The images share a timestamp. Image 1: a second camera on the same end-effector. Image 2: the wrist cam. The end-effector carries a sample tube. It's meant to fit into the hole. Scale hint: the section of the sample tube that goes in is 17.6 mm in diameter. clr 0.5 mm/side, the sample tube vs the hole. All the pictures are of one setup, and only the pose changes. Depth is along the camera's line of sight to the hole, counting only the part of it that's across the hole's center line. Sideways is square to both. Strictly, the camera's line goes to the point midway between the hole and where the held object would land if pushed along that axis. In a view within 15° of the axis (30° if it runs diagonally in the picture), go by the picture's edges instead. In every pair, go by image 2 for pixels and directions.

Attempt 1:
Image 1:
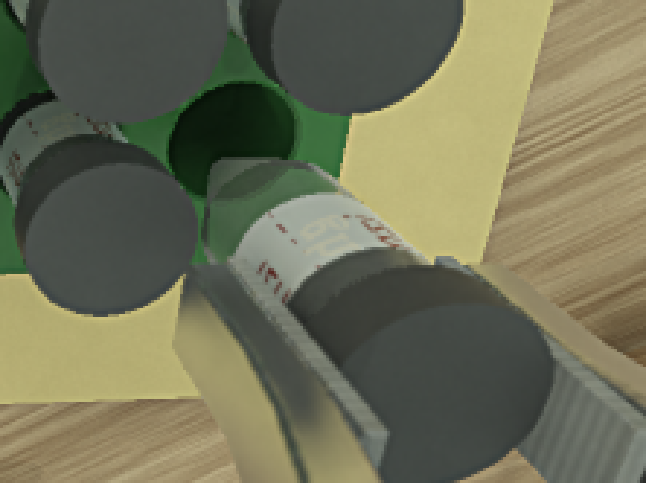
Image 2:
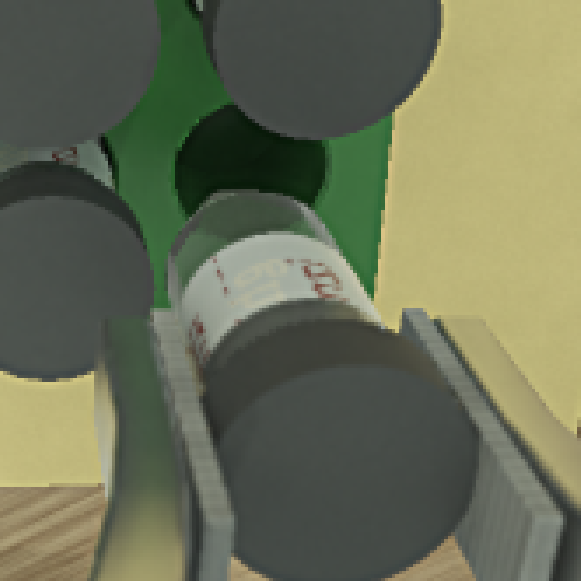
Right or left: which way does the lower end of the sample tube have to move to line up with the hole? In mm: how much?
Right, 5 mm
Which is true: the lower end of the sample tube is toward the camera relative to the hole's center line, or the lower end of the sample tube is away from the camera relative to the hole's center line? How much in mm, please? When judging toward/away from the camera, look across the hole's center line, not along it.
Toward, 3 mm
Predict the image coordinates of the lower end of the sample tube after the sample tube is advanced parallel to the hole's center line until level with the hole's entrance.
x=208, y=172

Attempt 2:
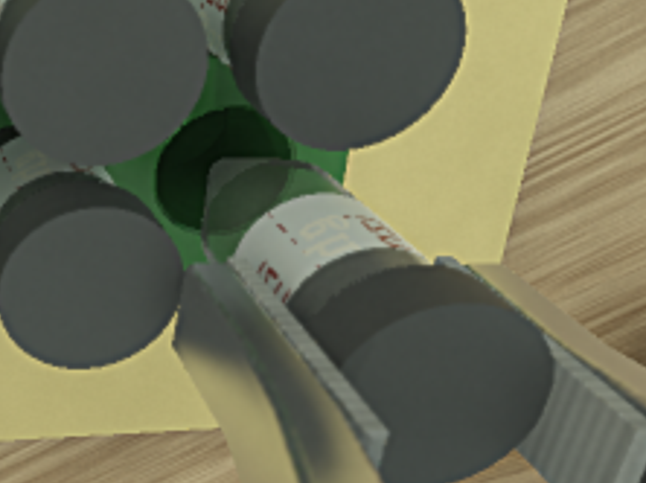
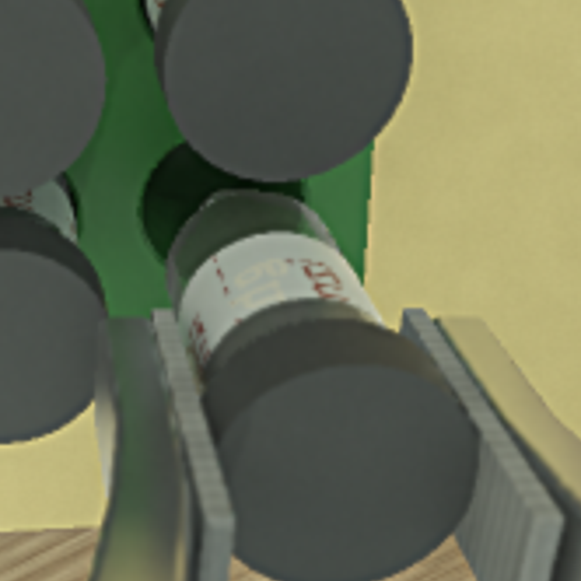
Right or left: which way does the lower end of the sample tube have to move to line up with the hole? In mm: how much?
0 mm
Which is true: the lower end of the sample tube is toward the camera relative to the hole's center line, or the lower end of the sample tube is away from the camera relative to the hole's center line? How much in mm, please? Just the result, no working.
0 mm
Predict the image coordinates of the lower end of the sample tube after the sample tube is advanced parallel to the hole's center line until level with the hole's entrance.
x=223, y=207

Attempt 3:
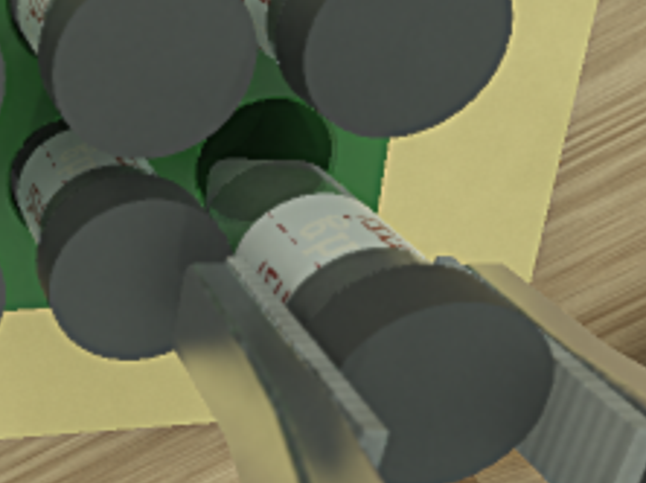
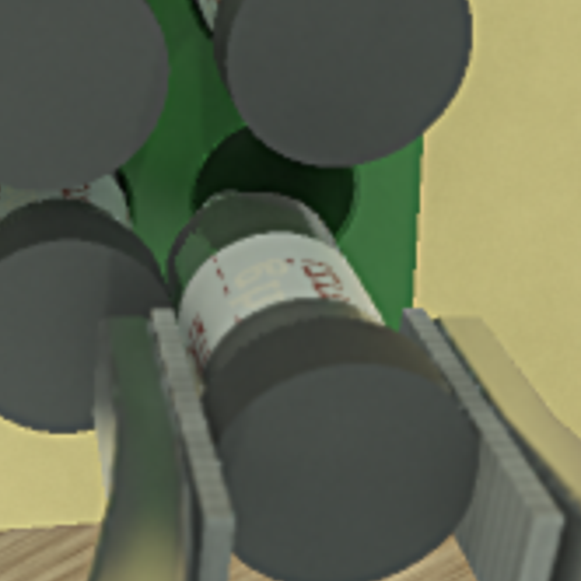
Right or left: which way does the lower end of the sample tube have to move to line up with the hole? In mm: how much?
Right, 6 mm
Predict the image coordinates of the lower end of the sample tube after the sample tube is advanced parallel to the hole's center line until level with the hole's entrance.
x=221, y=203

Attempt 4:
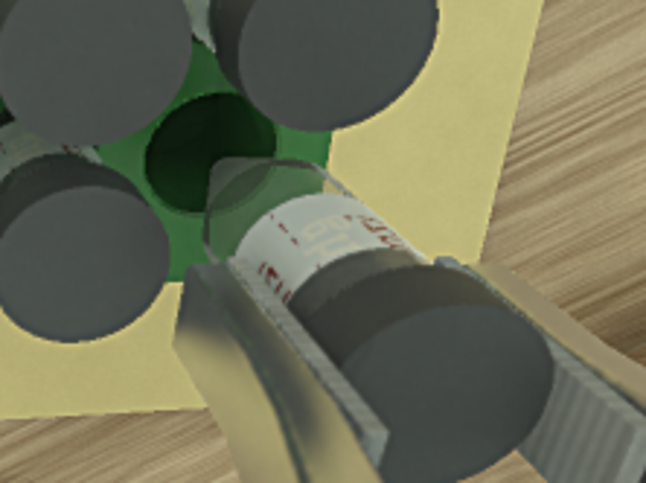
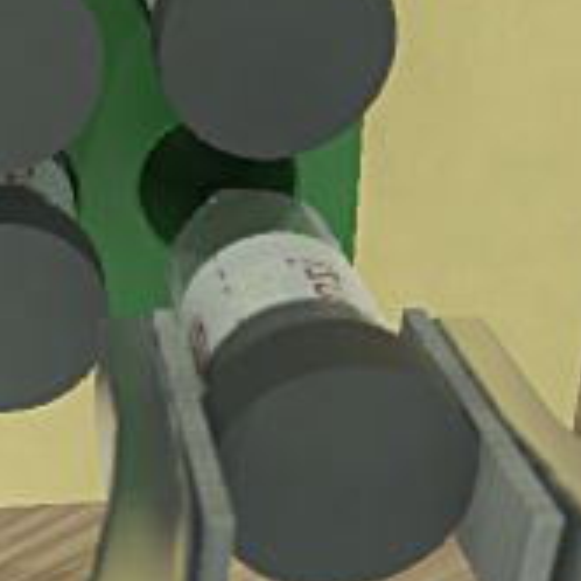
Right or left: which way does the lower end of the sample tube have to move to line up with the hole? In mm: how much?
0 mm
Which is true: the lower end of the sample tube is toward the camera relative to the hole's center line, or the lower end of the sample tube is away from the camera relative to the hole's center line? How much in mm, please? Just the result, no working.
0 mm
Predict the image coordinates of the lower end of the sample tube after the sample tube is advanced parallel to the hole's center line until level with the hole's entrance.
x=217, y=186

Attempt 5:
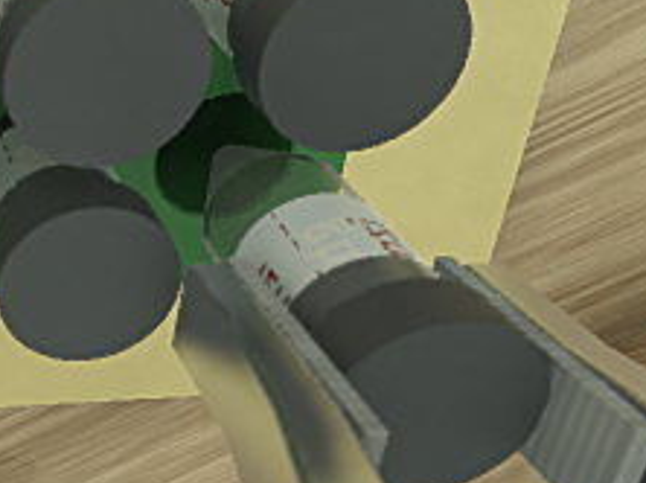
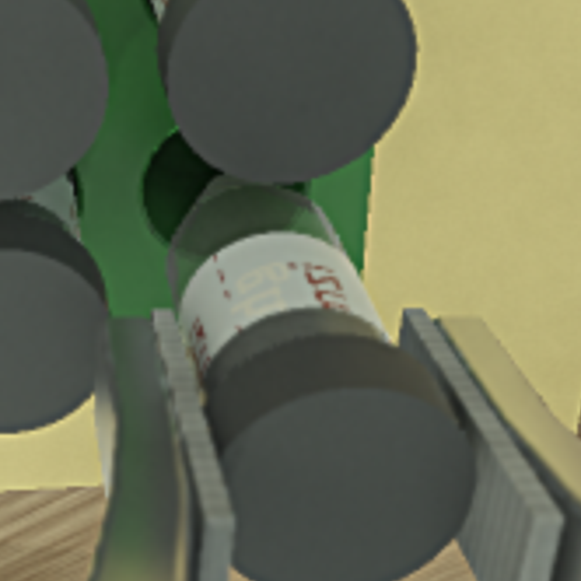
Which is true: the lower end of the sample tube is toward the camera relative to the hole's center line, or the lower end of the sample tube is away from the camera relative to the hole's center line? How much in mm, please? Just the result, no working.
0 mm
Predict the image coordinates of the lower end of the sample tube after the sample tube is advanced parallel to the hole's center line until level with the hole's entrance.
x=223, y=185
